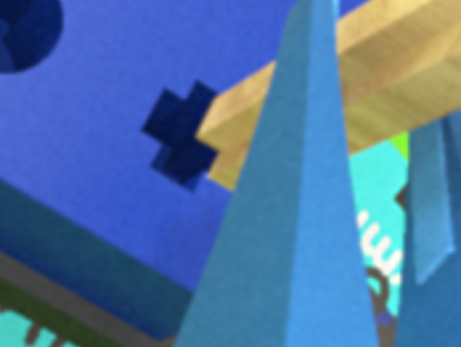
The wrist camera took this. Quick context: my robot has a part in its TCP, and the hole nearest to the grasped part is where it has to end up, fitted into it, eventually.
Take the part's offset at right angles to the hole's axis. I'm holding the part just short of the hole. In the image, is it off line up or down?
down
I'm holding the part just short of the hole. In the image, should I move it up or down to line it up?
up
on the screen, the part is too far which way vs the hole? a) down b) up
a
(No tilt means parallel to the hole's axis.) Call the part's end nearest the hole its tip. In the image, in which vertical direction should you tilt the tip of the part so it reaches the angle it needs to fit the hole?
Down
